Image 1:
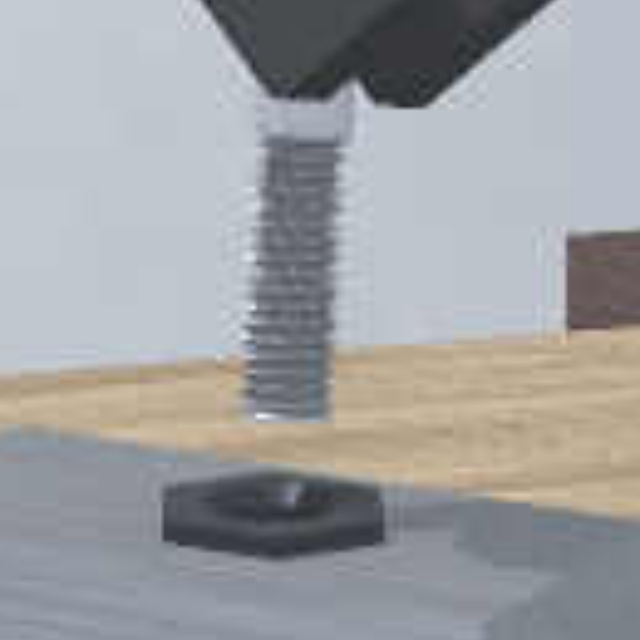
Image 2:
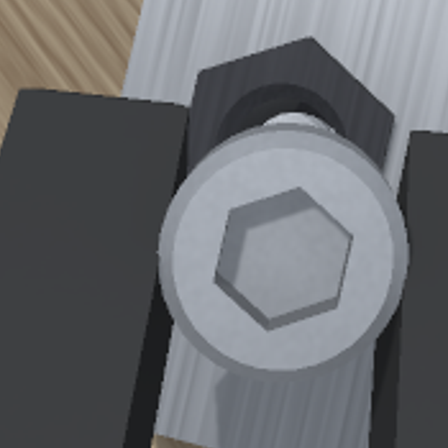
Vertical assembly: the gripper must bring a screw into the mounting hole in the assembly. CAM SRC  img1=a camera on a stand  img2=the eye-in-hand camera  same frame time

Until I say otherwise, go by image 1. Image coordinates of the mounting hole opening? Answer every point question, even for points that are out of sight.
(272, 502)
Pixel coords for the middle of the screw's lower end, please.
(284, 418)
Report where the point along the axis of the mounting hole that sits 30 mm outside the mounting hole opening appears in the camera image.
(270, 252)
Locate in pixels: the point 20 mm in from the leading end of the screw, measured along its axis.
(295, 249)
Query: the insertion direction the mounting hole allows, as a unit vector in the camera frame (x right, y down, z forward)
[-0.05, 0.92, 0.38]
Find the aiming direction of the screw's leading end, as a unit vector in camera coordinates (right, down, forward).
[-0.10, 0.97, 0.23]
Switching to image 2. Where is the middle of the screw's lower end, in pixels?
(295, 161)
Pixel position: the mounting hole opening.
(281, 150)
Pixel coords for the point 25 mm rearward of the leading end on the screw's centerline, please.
(292, 188)
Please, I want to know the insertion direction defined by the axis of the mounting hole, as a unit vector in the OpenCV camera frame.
[0.09, 0.08, 0.99]
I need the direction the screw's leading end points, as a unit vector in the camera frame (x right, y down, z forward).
[-0.08, 0.06, 1.00]
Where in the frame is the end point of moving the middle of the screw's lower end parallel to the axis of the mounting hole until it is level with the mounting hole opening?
(309, 154)
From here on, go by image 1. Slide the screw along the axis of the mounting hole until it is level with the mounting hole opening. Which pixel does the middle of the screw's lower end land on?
(285, 495)
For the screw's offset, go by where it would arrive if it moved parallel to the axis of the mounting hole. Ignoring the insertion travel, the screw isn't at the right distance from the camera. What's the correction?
Bring it closer to the camera.
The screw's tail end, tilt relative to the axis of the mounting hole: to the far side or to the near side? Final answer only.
far side
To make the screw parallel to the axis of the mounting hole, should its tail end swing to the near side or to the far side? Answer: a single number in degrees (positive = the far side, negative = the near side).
-9
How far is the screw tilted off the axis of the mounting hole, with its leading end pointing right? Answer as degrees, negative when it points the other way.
-4
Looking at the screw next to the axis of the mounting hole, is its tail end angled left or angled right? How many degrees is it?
right, 4°
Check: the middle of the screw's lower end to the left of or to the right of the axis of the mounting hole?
right
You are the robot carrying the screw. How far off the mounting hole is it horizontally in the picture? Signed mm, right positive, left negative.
+1.5 mm
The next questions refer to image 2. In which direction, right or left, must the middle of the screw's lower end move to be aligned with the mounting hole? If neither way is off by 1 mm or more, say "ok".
left
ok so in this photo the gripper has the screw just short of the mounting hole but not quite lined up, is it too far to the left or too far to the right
too far to the right
